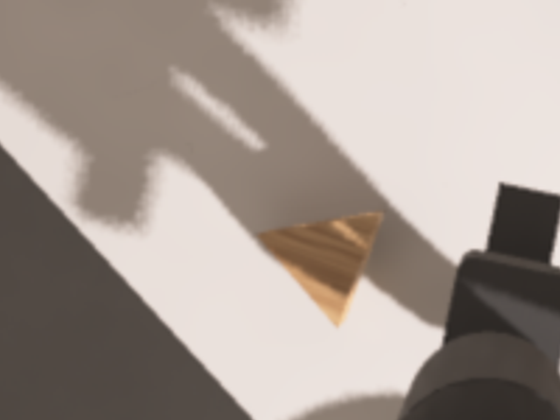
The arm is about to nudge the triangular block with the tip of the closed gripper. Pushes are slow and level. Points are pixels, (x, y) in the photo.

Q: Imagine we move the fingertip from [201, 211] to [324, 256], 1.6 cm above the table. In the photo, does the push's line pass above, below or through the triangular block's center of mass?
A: Through it

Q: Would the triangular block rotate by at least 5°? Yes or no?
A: No
